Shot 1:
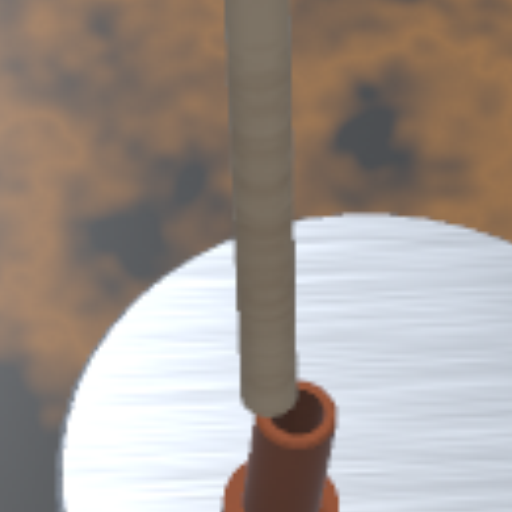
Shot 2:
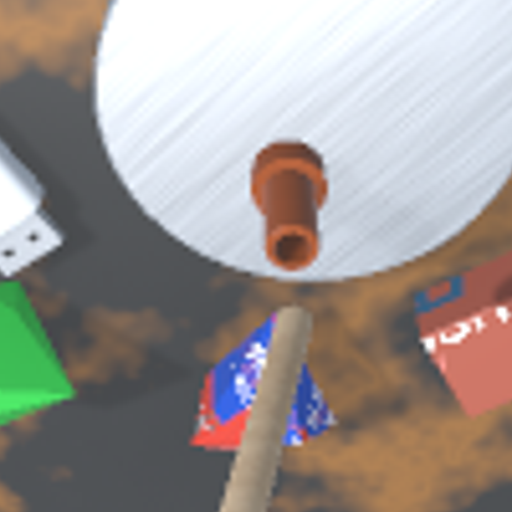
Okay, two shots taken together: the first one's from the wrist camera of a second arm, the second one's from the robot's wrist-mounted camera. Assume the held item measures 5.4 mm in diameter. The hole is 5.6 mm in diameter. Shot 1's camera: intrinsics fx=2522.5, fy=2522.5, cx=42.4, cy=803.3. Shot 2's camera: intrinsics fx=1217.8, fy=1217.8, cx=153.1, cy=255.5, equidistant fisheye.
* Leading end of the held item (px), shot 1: x=269, y=396
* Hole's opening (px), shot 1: x=296, y=411
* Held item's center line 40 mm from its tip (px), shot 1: x=258, y=62
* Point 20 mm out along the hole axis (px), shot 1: x=318, y=289
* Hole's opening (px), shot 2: x=292, y=249
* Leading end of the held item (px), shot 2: x=294, y=321
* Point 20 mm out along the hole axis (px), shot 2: x=296, y=331
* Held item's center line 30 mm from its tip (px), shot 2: x=259, y=453
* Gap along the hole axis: 9.6 mm
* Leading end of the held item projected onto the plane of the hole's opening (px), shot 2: x=292, y=282
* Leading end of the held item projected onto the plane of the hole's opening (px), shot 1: x=260, y=451
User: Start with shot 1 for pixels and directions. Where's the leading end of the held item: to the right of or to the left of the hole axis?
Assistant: Left
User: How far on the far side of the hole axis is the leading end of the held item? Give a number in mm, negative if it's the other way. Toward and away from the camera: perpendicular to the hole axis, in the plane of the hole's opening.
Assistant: -5.4
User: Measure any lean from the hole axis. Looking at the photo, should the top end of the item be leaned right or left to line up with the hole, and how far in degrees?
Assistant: Right, 7°
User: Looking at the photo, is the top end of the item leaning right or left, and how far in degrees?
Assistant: Left, 7°
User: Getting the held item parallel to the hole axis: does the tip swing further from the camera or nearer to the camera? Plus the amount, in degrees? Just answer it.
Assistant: Further, 8°
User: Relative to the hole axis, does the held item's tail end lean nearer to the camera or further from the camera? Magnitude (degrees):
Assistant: Further, 8°
